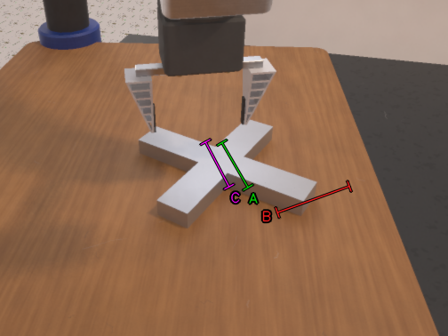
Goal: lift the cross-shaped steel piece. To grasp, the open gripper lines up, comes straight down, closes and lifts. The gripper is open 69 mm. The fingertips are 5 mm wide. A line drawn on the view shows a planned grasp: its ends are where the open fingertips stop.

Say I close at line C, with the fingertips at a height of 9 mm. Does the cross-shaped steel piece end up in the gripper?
Yes.
